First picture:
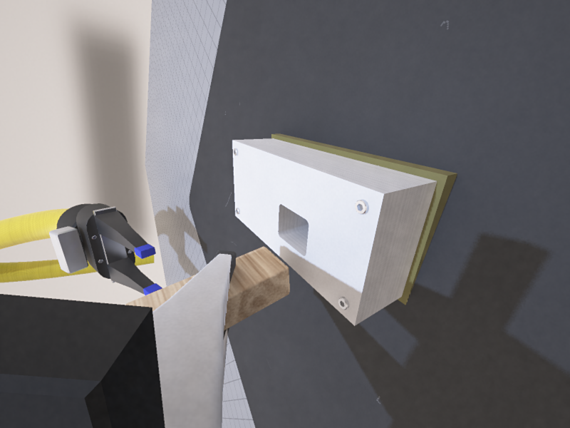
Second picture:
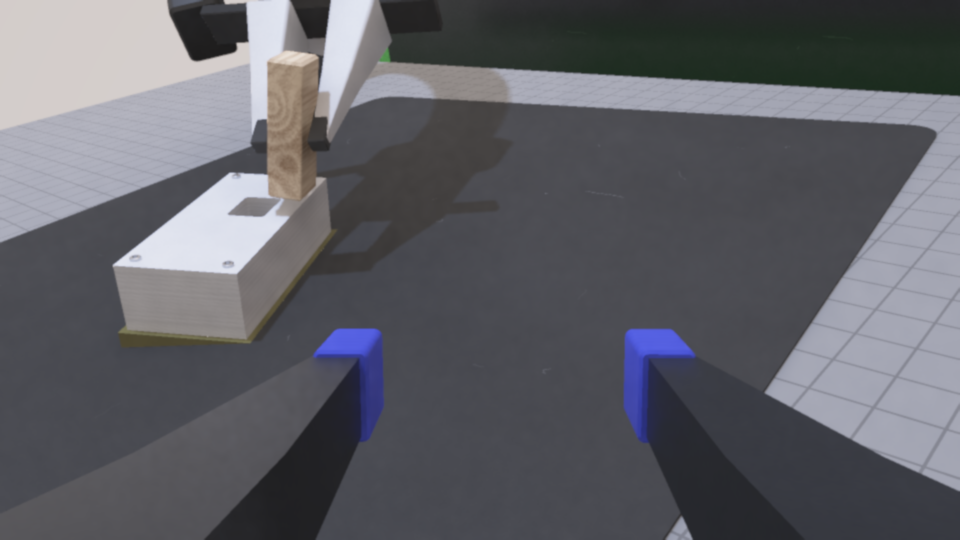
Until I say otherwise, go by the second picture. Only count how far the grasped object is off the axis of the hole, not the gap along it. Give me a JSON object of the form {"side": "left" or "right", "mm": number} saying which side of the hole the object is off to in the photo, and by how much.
{"side": "right", "mm": 16}
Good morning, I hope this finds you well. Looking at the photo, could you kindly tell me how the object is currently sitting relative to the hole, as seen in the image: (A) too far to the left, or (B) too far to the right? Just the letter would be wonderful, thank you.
B
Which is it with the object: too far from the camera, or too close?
Too close to the camera, 6 mm.
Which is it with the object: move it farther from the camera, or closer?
Move it farther from the camera, 6 mm.
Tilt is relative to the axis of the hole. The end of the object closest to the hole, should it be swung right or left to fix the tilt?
It should be swung right.
